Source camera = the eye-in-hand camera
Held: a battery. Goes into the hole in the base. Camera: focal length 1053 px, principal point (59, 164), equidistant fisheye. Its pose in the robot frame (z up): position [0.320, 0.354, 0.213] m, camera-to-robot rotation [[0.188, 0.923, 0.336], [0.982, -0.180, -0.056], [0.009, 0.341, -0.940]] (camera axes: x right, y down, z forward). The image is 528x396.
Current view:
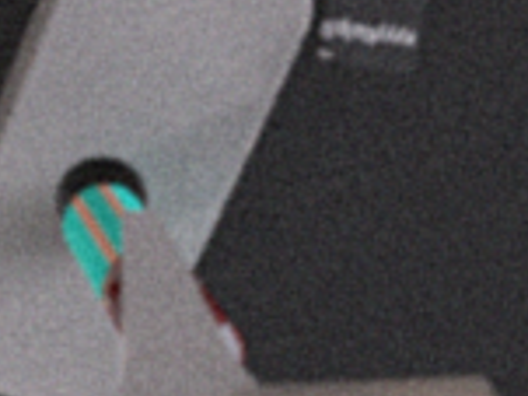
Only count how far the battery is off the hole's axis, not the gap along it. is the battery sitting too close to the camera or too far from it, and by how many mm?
too far from the camera, 3 mm
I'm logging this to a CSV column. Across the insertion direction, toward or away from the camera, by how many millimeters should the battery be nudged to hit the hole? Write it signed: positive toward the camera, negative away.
3
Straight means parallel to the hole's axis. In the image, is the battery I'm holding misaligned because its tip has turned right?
No
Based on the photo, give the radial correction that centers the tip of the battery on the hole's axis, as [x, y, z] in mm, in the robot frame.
[-3.2, 0.5, 0.0]
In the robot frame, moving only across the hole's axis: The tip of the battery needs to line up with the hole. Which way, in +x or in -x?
-x
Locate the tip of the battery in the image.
(102, 221)
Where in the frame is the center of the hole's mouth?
(101, 199)
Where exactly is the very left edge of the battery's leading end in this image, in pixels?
(63, 230)
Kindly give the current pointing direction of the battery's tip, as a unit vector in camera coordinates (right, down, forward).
[-0.22, -0.34, 0.91]
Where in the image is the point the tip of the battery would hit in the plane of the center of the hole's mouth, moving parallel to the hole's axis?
(101, 216)
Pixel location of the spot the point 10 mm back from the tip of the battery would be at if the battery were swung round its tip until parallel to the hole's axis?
(104, 245)
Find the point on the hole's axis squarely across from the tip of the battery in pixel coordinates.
(101, 204)
